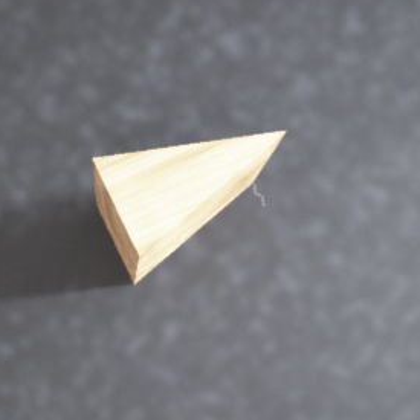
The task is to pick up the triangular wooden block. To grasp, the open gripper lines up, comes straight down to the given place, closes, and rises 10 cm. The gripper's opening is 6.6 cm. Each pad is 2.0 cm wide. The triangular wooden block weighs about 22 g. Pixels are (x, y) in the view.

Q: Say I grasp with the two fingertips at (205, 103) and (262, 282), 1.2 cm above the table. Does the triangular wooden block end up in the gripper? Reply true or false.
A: true
